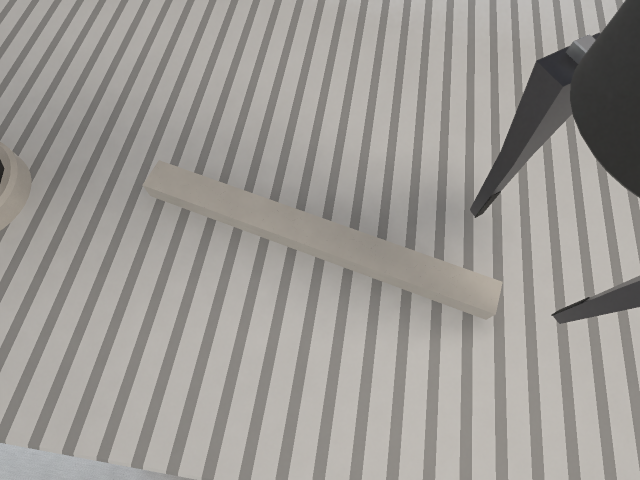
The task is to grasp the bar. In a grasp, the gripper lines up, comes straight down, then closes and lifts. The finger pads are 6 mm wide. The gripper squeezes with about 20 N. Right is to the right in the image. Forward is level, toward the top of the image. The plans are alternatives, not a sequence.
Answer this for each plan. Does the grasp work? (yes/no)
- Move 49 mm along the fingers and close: no
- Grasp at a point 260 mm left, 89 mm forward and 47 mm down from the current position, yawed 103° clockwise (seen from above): no
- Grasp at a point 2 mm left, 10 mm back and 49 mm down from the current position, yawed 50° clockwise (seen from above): yes
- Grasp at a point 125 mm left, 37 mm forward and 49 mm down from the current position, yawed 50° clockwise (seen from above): yes
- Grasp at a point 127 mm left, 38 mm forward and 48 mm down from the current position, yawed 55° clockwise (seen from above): yes
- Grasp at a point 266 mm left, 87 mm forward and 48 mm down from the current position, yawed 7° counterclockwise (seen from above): no
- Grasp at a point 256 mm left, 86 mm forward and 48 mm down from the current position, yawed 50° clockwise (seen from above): yes
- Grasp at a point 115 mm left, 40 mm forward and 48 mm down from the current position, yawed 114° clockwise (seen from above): no
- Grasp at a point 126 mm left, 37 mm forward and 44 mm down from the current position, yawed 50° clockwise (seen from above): yes
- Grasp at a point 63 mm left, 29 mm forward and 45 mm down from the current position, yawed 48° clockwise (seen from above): yes
